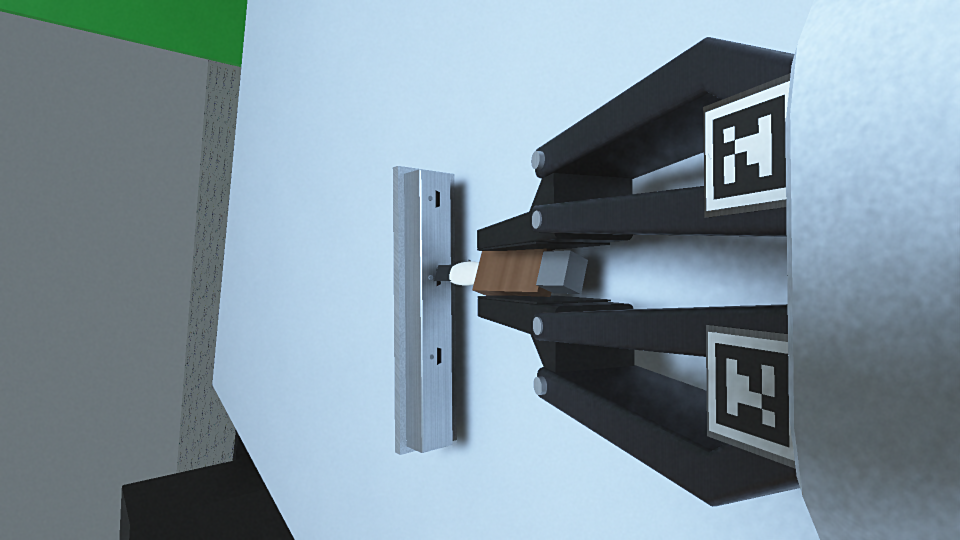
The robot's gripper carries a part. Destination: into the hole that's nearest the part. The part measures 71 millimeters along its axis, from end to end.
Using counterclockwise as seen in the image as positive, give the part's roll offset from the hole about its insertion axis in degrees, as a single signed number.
-19

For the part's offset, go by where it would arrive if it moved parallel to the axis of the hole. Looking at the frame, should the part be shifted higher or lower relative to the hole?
Lower

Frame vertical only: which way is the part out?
Toward the top

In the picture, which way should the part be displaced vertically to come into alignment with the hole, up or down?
Down
